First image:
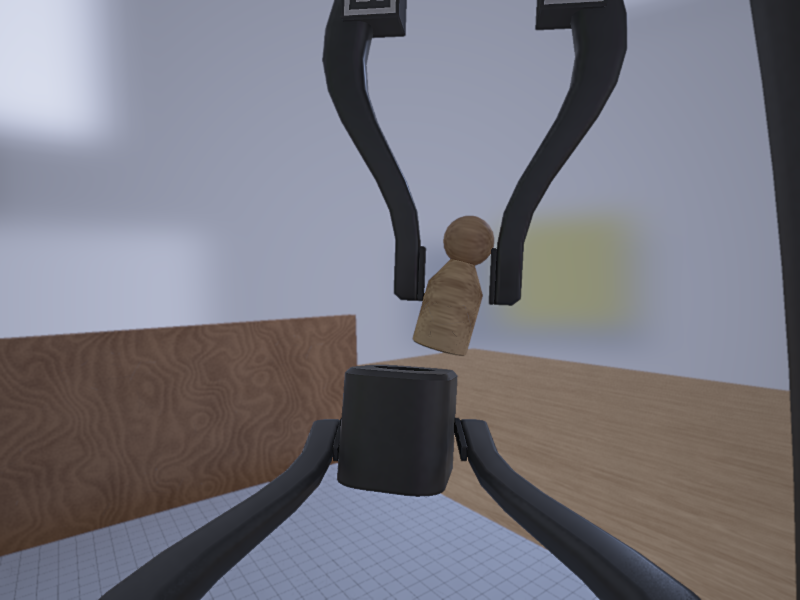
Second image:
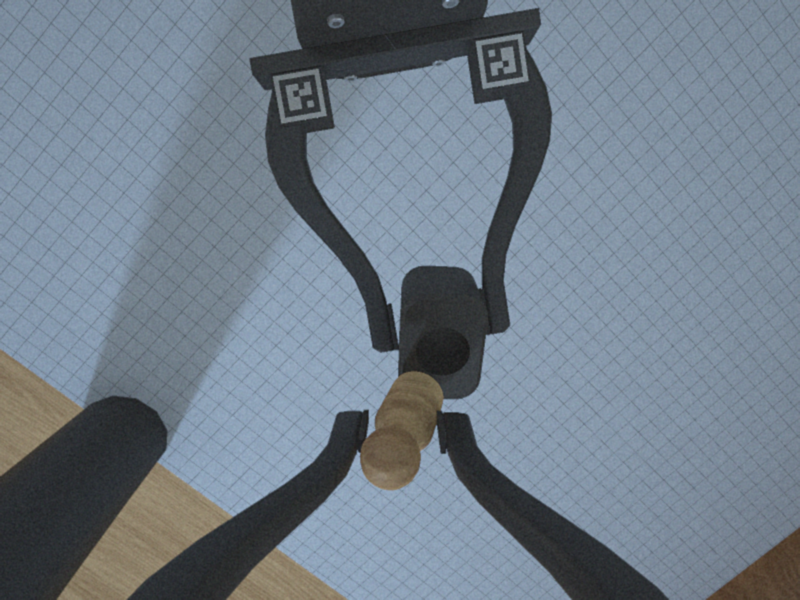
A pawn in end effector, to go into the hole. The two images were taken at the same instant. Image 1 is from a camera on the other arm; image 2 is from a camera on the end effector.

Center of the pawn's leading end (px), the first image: [438, 347]
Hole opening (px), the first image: [404, 368]
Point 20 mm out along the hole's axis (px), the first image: [409, 297]
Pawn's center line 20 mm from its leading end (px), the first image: [456, 284]
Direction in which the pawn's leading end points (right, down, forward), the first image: [-0.26, 0.96, 0.05]
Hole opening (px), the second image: [442, 352]
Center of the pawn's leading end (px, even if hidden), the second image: [416, 395]
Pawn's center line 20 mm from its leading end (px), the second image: [402, 429]
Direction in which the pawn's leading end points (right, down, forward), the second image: [0.23, -0.27, 0.93]
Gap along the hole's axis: 6.4 mm
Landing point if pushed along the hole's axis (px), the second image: [416, 384]
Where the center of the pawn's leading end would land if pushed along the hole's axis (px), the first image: [437, 368]
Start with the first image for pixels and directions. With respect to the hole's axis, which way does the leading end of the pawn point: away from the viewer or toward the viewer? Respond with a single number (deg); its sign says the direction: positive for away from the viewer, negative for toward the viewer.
7.8
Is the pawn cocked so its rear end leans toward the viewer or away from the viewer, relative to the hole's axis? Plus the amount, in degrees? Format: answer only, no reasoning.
7.8° toward
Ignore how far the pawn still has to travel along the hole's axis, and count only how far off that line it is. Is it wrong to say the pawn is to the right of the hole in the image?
No
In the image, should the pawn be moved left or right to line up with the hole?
Left
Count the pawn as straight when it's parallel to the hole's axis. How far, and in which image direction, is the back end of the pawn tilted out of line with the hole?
12.0° to the right
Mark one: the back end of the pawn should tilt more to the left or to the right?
left
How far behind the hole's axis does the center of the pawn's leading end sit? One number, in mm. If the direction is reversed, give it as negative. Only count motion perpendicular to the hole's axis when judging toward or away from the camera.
11.2
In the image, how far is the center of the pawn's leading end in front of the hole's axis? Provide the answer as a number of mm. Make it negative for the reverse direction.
-11.2
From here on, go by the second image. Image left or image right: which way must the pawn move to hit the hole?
Image right
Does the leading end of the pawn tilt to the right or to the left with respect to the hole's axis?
Right
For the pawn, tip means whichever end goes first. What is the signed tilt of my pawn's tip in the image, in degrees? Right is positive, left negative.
12.1°
